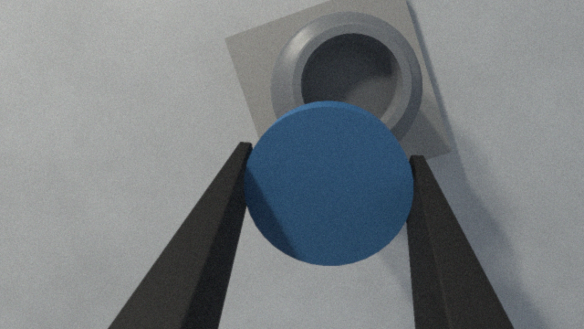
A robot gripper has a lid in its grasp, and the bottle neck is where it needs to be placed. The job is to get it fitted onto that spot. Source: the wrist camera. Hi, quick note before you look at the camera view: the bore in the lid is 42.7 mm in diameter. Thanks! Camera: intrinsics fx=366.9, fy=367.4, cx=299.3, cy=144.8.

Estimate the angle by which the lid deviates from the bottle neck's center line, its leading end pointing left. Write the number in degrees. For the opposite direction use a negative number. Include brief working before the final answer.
Leading end at (327, 176)
10 mm back along its center line: (326, 188)
If it were straight, that would be at (328, 182)
The difference has a component of 2.0 px left
At about 3.52 px/mm, that's 2.0 / 3.52 = 0.6 mm
Its tail end leans asin(0.6 / 10) = 3° that way, so its leading end points right
Answer: -3

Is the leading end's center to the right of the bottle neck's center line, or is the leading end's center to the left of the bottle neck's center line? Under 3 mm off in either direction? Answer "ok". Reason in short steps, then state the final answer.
Leading end at (327, 176), bottle neck at (351, 85)
Gap along the axis ≈ 11.0 mm
Pushed straight on, it lands at (326, 171)
Its miss has a component of 24.0 px left
Scale that way ≈ 2.98 px/mm
Offset = 24.0 / 2.98 = 8.1 mm
Answer: Left

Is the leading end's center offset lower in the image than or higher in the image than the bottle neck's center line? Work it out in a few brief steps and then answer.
Leading end at (327, 176), bottle neck at (351, 85)
Gap along the axis ≈ 11.0 mm
Pushed straight on, it lands at (326, 171)
Its miss has a component of 86.0 px toward the bottom of the picture
Scale that way ≈ 2.97 px/mm
Offset = 86.0 / 2.97 = 29.0 mm
Answer: Lower

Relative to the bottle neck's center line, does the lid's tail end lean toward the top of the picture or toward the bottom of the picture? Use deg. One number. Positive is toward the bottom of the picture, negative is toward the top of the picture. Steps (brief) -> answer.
Leading end at (327, 176)
10 mm back along its center line: (326, 188)
If it were straight, that would be at (328, 182)
The difference has a component of 5.6 px toward the bottom of the picture
At about 3.47 px/mm, that's 5.6 / 3.47 = 1.6 mm
Its tail end leans asin(1.6 / 10) = 9° that way, so its leading end points toward the top of the picture
Answer: +9
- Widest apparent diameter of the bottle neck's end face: 121 px
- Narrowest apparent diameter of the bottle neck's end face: 118 px
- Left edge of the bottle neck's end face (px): (292, 85)
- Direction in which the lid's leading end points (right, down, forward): [0.10, -0.25, 0.96]
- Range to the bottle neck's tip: 12.5 cm
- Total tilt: 10°
